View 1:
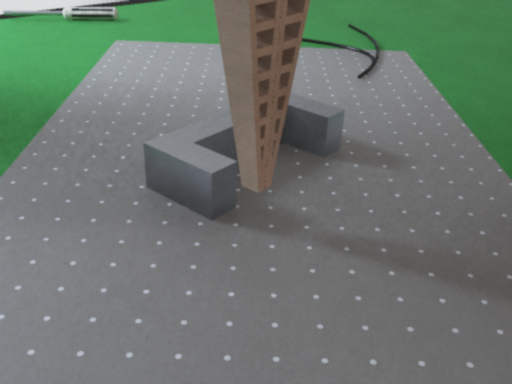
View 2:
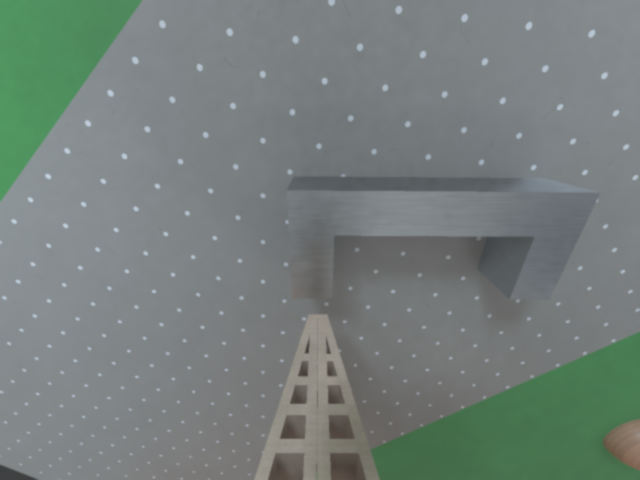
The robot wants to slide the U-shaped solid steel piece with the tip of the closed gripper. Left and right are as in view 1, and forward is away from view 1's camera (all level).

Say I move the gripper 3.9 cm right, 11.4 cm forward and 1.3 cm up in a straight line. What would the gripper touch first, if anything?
Nothing
